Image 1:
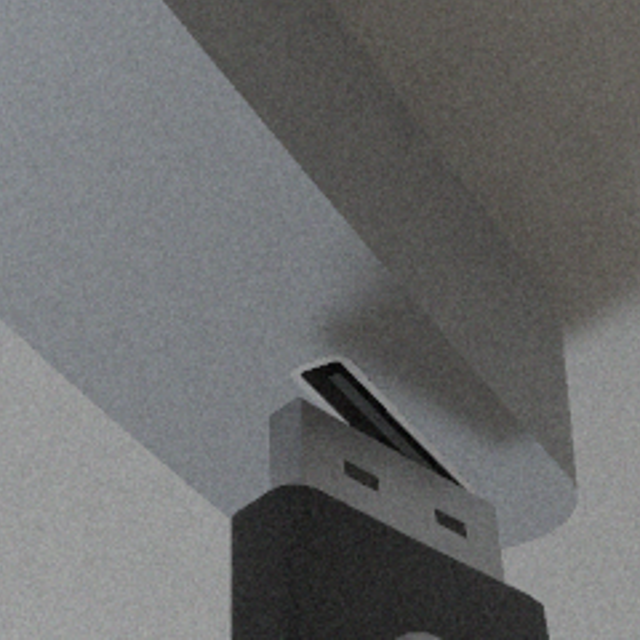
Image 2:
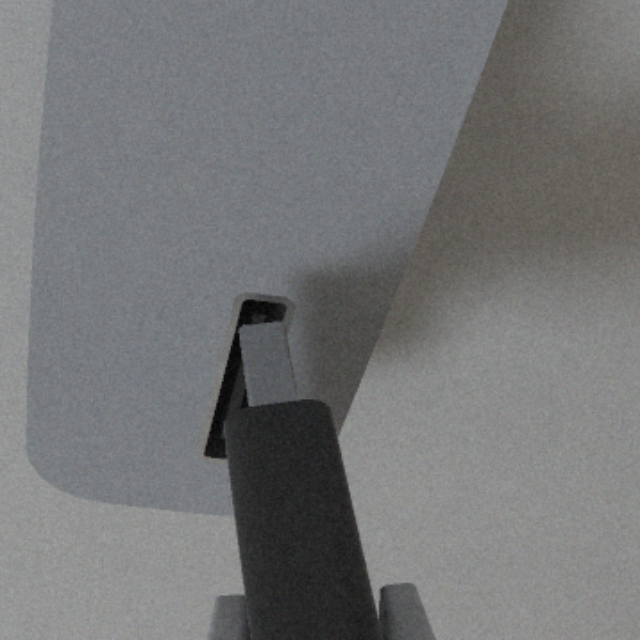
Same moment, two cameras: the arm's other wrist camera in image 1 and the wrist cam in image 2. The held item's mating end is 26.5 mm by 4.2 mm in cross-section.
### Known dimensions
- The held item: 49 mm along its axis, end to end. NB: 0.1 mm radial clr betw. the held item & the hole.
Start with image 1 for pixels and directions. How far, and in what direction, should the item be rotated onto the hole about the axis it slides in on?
15 degrees clockwise

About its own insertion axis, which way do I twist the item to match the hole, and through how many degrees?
Clockwise, through 15 degrees.

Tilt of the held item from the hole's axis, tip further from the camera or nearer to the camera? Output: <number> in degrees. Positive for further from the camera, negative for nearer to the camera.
3

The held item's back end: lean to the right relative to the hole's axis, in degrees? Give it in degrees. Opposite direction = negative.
4

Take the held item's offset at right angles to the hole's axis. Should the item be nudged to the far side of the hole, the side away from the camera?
Yes

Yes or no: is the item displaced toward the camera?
Yes

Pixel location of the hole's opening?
(388, 437)

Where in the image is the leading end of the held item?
(386, 463)

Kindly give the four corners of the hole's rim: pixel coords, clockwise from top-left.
(297, 372), (338, 359), (470, 493), (432, 504)

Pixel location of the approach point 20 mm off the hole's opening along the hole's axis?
(387, 612)

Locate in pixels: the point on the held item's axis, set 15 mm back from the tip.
(398, 595)

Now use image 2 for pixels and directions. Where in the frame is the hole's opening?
(241, 387)

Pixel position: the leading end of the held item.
(270, 411)

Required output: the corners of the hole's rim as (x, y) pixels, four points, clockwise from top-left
(243, 298), (287, 303), (240, 460), (203, 456)

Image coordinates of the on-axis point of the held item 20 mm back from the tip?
(299, 584)

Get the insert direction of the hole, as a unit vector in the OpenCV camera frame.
[-0.07, -0.59, 0.80]

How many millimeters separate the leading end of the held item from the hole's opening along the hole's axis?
6.3 mm

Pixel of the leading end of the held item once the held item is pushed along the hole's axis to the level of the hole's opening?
(268, 364)

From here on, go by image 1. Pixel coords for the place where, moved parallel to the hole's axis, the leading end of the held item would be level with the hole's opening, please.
(386, 410)
